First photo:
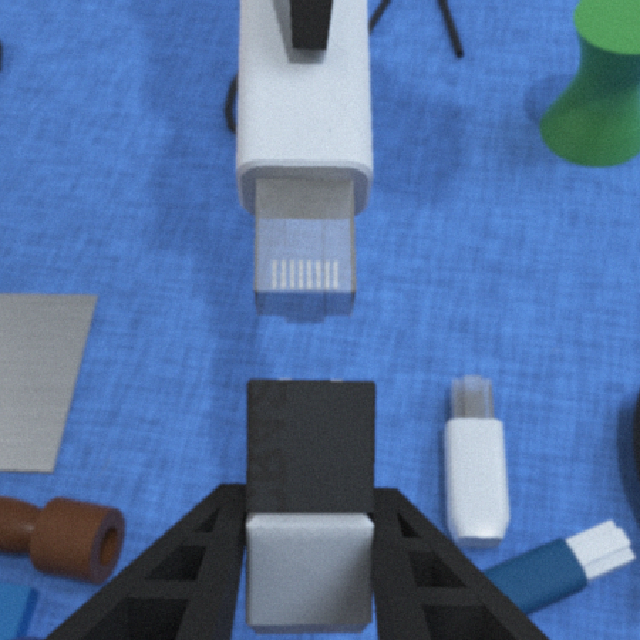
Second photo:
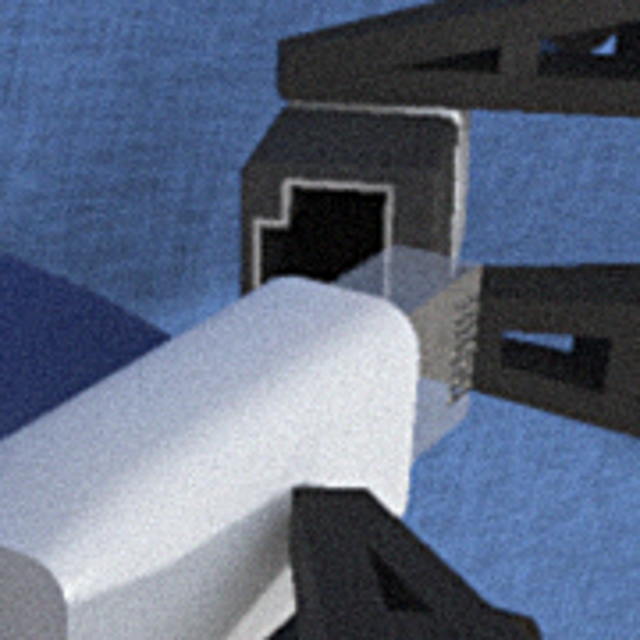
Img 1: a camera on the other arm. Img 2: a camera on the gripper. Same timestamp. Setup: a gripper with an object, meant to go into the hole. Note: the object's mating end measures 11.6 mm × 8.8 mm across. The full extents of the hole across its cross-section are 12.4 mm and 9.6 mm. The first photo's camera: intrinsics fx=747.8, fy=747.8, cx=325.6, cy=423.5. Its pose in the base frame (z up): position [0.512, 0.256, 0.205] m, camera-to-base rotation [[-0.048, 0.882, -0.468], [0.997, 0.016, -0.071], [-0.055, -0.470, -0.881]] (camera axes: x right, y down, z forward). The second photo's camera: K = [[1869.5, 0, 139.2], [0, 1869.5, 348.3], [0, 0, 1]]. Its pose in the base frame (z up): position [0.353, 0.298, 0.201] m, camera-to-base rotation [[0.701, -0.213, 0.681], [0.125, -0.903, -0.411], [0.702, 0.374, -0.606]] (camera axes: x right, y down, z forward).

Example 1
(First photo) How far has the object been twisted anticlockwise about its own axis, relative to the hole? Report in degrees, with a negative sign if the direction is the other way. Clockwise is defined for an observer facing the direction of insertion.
-2.0

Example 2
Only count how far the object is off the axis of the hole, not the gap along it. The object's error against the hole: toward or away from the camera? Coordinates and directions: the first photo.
Toward

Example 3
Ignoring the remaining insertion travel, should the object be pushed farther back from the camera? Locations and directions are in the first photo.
Yes.

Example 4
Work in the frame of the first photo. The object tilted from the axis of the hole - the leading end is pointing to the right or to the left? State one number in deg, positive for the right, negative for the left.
+0.9

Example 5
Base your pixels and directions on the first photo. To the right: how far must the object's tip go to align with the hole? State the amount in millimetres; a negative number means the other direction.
+0.7

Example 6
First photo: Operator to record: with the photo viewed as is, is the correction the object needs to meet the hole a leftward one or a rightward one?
Rightward

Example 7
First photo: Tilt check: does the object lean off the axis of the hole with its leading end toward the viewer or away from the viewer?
toward

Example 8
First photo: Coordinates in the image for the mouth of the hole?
[309, 380]

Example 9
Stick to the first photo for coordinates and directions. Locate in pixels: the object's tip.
[304, 305]

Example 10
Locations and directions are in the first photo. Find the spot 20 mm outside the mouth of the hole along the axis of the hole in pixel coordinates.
[311, 223]

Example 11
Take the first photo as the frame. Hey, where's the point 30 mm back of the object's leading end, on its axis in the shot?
[304, 93]

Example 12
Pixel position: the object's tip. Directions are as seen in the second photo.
[433, 328]

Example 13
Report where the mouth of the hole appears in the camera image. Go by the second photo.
[335, 265]

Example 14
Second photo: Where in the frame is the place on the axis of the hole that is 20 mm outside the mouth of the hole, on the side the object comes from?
[291, 366]

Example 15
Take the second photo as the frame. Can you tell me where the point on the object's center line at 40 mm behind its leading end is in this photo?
[116, 560]

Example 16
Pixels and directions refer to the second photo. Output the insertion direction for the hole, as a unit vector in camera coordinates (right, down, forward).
[0.24, -0.37, 0.90]

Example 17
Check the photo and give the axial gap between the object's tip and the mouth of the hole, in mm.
8.7 mm

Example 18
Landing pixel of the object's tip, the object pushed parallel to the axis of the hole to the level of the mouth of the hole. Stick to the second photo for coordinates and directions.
[445, 286]

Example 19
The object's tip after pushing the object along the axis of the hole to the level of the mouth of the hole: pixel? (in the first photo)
[304, 379]

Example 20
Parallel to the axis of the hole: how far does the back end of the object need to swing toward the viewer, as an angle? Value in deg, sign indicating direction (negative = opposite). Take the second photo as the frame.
+5.7

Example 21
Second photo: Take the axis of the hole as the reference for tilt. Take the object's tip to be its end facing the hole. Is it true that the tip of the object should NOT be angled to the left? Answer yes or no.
no
